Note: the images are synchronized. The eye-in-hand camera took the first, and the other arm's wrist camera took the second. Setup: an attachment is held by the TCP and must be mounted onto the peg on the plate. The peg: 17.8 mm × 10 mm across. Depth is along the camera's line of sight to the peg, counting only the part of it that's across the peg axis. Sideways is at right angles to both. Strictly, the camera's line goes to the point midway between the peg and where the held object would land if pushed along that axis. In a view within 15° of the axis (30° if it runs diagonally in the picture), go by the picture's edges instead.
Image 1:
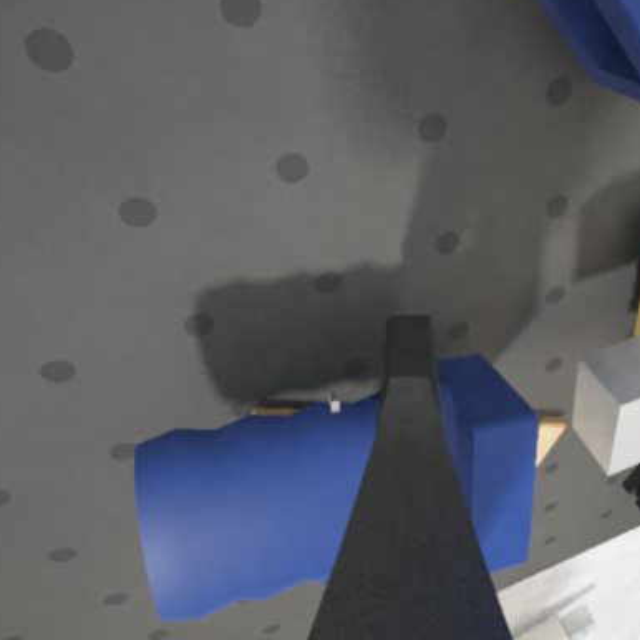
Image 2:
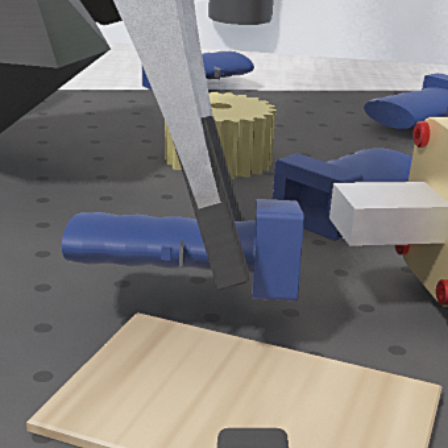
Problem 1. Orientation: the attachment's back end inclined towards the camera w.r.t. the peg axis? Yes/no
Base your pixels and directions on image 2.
No
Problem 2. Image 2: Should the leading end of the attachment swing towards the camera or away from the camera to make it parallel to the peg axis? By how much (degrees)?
11.5 degrees away
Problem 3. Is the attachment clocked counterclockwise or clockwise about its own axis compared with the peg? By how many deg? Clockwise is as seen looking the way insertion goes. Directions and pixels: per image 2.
14.9 degrees counterclockwise
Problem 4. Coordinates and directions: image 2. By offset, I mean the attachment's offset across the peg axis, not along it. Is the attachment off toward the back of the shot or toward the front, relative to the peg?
Toward the front
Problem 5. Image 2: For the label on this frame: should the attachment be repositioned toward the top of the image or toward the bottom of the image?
Top
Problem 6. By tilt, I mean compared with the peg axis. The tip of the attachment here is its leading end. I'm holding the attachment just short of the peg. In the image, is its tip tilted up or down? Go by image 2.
Down
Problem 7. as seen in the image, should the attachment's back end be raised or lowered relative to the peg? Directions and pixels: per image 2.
it should be lowered.
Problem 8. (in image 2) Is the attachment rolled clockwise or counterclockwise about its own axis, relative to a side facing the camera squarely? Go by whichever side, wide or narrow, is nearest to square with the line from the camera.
Clockwise
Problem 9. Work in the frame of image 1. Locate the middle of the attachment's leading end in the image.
[502, 451]
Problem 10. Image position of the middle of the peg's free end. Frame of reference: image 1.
[593, 417]
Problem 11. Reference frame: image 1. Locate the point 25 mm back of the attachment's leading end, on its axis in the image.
[361, 485]
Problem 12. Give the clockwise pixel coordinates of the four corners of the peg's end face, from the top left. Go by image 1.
[579, 357], [620, 406], [608, 475], [572, 426]
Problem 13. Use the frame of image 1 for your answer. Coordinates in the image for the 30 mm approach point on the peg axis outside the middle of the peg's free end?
[417, 486]
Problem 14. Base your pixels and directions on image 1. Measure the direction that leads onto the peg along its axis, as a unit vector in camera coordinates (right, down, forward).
[0.94, -0.28, 0.18]
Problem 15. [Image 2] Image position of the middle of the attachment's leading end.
[297, 248]
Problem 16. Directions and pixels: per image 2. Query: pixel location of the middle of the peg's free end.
[341, 213]
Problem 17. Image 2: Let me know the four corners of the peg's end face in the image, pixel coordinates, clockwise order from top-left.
[333, 183], [354, 208], [349, 245], [329, 218]
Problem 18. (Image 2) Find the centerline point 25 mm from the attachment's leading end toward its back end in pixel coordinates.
[197, 243]
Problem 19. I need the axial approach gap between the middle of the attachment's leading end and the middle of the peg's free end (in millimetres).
13.6
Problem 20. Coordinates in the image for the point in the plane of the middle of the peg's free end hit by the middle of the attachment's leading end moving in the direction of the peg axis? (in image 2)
[349, 247]
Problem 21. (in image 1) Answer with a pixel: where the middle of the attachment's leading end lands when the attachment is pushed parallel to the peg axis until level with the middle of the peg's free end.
[571, 424]
